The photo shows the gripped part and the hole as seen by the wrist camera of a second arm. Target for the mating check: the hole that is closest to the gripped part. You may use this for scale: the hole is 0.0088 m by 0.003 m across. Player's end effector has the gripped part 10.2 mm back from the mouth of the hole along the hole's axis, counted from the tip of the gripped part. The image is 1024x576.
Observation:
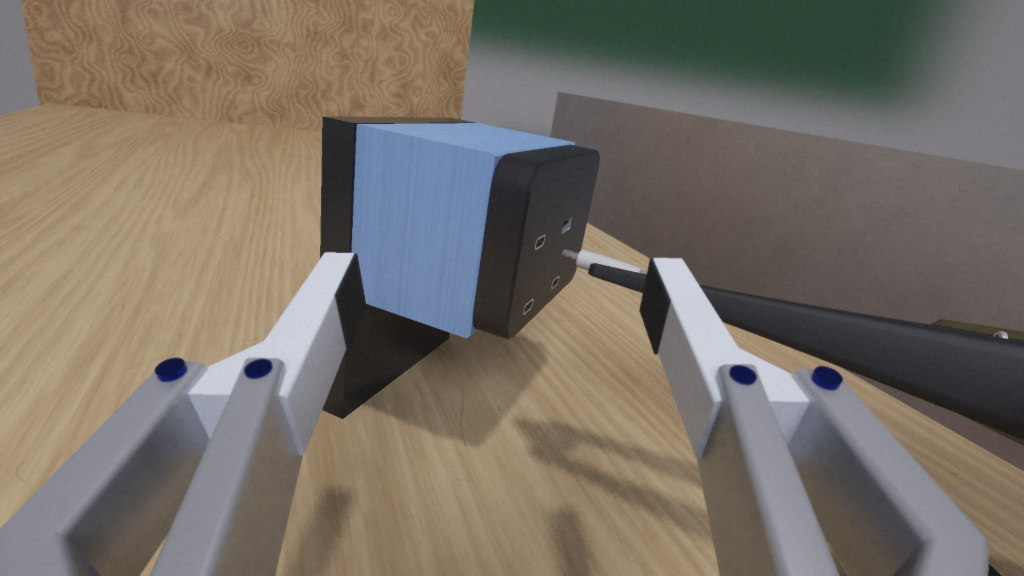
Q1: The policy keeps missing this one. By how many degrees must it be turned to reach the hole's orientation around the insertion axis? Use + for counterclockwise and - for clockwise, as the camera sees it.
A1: 16.4°
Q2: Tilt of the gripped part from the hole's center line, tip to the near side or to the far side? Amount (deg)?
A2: Far side, 9.5°
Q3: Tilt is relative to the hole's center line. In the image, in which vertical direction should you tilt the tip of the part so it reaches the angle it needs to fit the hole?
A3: Down
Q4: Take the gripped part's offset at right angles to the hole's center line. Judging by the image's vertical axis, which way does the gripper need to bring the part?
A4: Up
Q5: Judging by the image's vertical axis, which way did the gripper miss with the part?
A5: Down
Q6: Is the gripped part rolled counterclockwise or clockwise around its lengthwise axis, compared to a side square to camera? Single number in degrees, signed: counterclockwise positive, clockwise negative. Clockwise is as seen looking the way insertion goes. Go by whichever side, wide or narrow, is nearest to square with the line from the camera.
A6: 1.7
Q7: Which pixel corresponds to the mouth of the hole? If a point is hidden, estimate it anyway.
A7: (540,242)
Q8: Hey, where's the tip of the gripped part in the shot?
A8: (566,253)
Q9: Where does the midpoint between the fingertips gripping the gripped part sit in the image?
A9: (596,269)
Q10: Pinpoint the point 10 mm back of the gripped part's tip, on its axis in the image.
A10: (591,261)
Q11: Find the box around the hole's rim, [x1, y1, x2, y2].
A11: [535, 236, 544, 247]
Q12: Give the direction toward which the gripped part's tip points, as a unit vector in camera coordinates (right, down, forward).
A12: [-0.83, -0.33, 0.45]
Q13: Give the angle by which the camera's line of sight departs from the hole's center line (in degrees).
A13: 73.7°
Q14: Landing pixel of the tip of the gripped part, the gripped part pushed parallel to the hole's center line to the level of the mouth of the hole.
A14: (539,245)
